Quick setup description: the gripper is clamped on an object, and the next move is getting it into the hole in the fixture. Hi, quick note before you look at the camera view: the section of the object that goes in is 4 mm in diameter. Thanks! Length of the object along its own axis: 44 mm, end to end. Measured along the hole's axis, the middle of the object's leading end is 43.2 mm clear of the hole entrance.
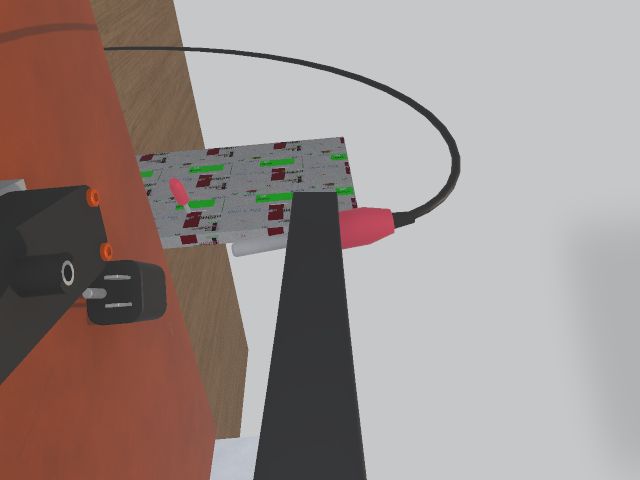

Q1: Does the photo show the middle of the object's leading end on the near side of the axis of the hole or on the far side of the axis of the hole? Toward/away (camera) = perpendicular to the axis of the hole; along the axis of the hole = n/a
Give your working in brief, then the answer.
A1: Tip at [232, 250], hole at [67, 273]
Gap along the axis ≈ 43.2 mm
Pushed straight in, it lands at [74, 264]
Its miss has a component of 6.8 px to the far side
Scale that way ≈ 1.8 px/mm
Offset = 6.8 / 1.8 = 3.8 mm
Final answer: far side

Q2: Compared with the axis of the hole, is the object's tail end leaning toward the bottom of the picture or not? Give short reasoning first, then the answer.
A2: Tip at [232, 250]
30 mm back along its center line: [341, 230]
If it were straight, that would be at [343, 240]
The difference has a component of 10.6 px toward the top of the picture
At about 3.7 px/mm, that's 10.6 / 3.7 = 2.9 mm
Its tail end leans asin(2.9 / 30) = 6° that way, so its tip points toward the bottom of the picture
Final answer: no

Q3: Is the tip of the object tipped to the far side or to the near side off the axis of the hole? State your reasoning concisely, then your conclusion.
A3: If it were straight, the object would be seen about 80° from end-on
It's seen about 82° from end-on
Its tail end leans 82 - 80 = 2° to the far side, so its tip points to the near side
Final answer: near side
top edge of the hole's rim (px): [67, 264]
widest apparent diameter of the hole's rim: 17 px
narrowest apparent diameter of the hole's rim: 8 px
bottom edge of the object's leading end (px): [233, 255]
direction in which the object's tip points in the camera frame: [-0.98, 0.18, -0.02]
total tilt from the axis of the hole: 6°
